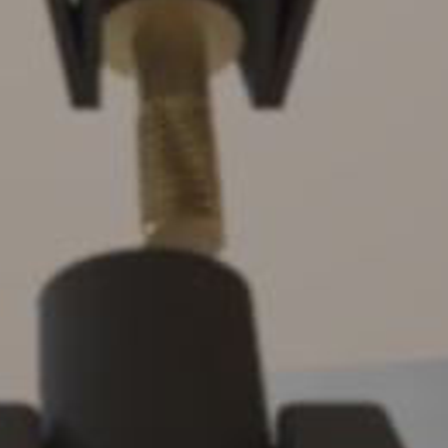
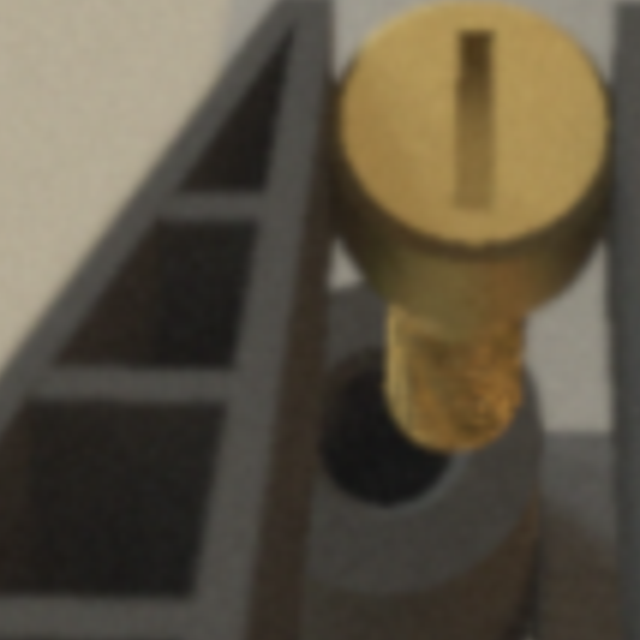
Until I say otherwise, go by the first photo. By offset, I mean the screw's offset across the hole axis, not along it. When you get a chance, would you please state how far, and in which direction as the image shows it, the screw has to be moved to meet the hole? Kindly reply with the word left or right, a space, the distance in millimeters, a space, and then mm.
left 4.0 mm
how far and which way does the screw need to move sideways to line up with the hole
4.0 mm left
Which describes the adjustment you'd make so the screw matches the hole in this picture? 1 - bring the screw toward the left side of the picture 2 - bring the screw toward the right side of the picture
1
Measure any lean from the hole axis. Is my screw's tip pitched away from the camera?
No.
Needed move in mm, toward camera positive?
0.6 mm
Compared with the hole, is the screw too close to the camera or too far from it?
Too far
